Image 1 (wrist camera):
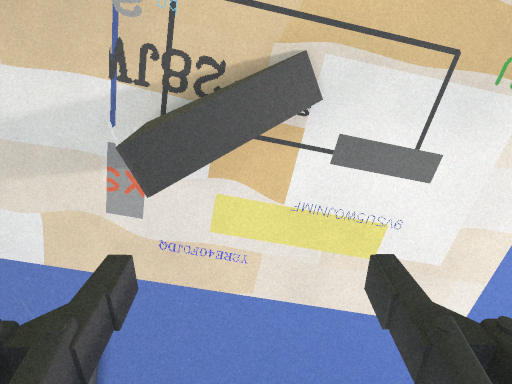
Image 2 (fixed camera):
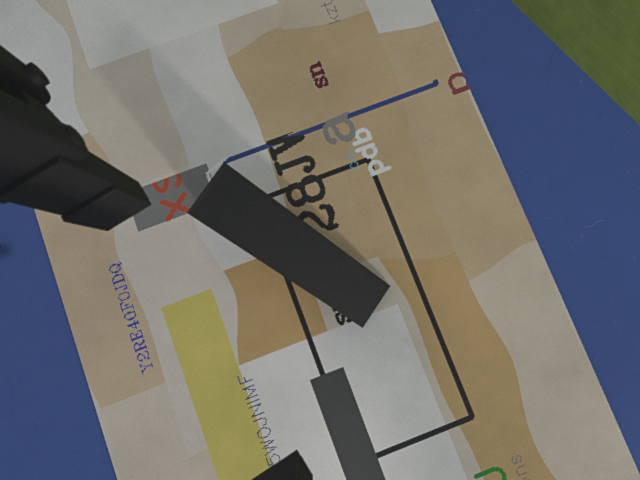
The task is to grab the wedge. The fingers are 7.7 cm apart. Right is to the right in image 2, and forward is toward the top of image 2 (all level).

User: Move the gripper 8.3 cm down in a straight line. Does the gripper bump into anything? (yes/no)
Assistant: yes
